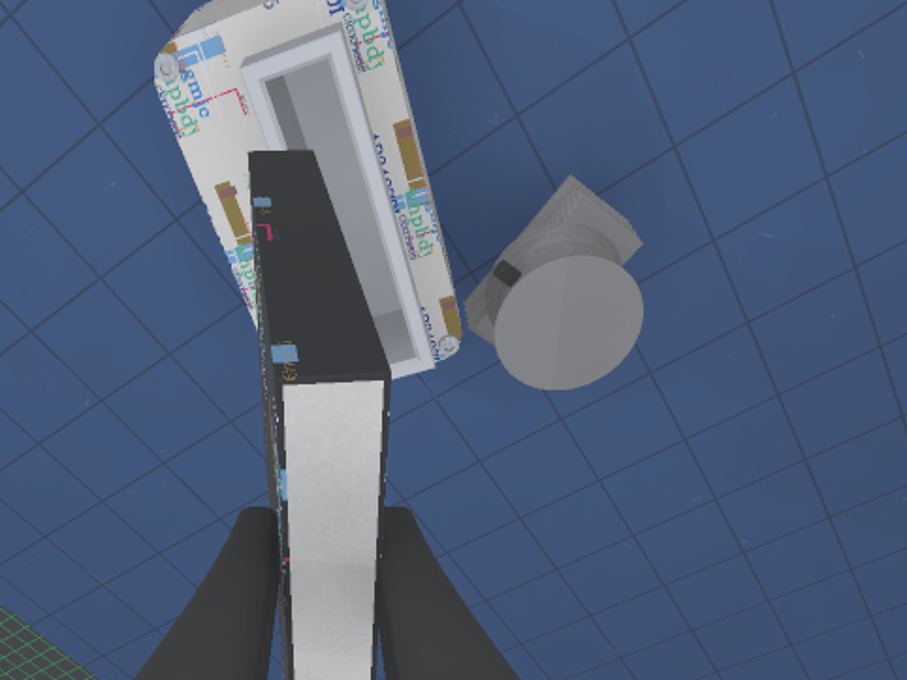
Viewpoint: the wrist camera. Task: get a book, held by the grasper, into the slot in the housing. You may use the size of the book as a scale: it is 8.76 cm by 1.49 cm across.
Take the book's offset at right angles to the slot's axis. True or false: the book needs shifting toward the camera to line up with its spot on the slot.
True

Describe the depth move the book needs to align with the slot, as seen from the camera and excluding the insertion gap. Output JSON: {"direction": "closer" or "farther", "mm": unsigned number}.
{"direction": "closer", "mm": 9.5}

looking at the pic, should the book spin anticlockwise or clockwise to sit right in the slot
anticlockwise

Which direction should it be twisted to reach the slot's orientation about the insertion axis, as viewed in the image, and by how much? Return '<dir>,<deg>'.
counterclockwise,18

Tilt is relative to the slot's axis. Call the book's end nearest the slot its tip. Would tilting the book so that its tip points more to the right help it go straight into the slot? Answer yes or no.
yes

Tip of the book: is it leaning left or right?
Left.

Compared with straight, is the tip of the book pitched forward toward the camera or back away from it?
The tip is pitched back away from the camera.

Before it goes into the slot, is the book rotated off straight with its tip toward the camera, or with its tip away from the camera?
It's rotated with its tip away from the camera.

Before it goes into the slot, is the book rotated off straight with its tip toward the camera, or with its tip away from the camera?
It's rotated with its tip away from the camera.

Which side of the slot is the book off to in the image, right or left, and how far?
Left, 14.5 mm
